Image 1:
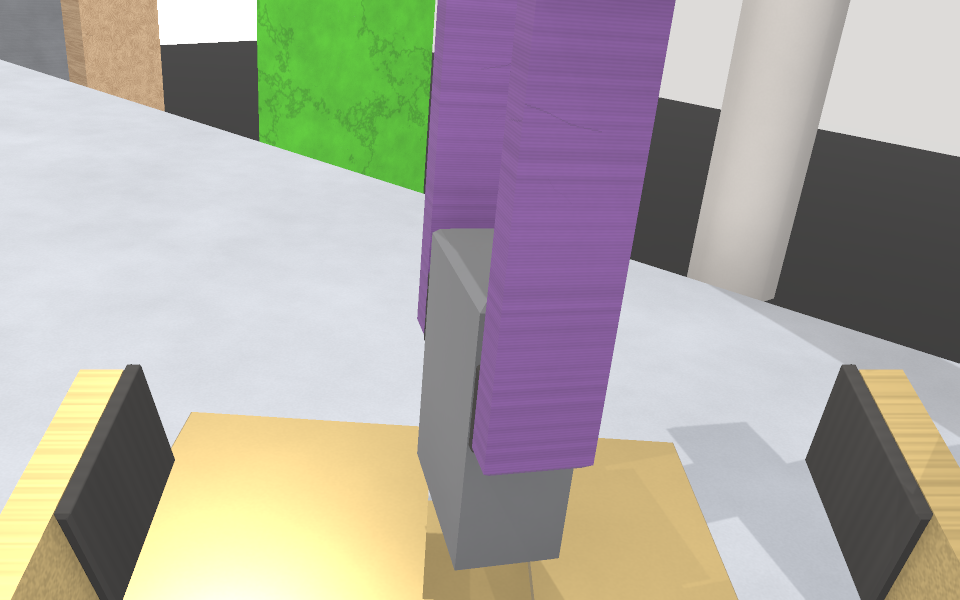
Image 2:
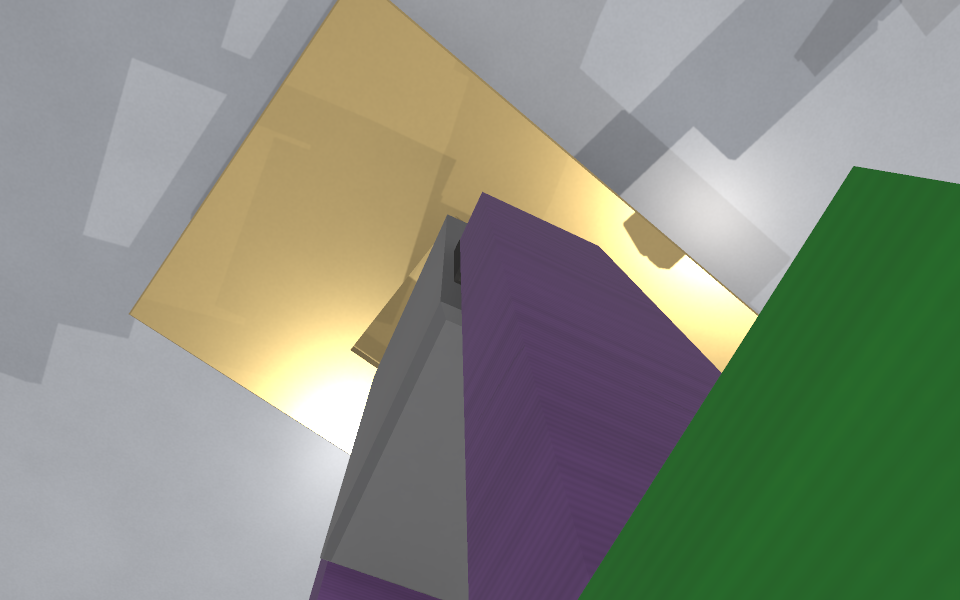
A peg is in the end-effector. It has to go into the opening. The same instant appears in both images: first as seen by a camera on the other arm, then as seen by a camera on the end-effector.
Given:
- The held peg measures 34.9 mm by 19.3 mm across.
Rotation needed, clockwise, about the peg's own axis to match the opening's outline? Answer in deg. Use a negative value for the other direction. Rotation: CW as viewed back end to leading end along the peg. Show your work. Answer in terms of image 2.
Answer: Across its leading end, its midline runs from (415, 299) to (496, 333)
Matched to the opening, that would run from (420, 290) to (490, 341)
So it's rolled about 14° counterclockwise
=> 14
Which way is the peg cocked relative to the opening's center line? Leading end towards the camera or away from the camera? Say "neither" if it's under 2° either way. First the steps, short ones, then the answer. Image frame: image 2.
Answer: Leading end at (456, 316)
50 mm back along its center line: (456, 465)
If it were straight, that would be at (456, 465)
The difference has a component of 0.0 px towards the camera
At about 7.62 px/mm, that's 0.0 / 7.62 = 0.0 mm
Its back end leans asin(0.0 / 50) = 0° that way
=> neither
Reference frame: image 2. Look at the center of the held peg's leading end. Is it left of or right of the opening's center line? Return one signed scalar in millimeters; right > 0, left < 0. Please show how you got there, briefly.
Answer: Leading end at (456, 316), opening at (441, 314)
Gap along the axis ≈ 11.2 mm
Pushed straight in, it lands at (456, 298)
Its miss has a component of 13.8 px right
Scale that way ≈ 4.78 px/mm
Offset = 13.8 / 4.78 = 2.9 mm
=> 2.9
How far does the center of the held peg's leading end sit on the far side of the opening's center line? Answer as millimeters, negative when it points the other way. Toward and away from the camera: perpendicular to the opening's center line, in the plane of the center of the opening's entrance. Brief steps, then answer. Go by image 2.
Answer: Image 2: leading end at (456, 316), opening at (441, 314)
Image 1: leading end at (481, 506), opening at (477, 535)
Let g be the gap along the axis, d the offset away from image 2's camera, and s the offset to the right in image 2
s ≈ 2.9 mm
In image 2 it looks 0.2 mm out along the axis: 0.34 g + 0.94 d - 0.03 s = 0.2
In image 1 it looks 5.5 mm out along the axis: 0.76 g + 0.49 d - 0.42 s = 5.5
Solving: g = 11.3 mm, d = -3.8 mm
=> -3.8
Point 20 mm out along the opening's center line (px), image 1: (486, 455)
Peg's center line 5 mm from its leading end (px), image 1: (484, 485)
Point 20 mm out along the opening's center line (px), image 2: (439, 352)
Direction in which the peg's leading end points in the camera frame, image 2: [-0.04, -0.31, 0.95]
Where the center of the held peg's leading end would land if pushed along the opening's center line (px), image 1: (476, 551)
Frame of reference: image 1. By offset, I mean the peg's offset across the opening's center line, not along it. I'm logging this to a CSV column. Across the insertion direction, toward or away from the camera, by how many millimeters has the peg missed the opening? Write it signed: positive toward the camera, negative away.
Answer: 4.7
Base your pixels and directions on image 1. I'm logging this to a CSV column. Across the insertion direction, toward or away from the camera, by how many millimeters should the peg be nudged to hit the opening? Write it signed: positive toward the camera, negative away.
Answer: -4.7
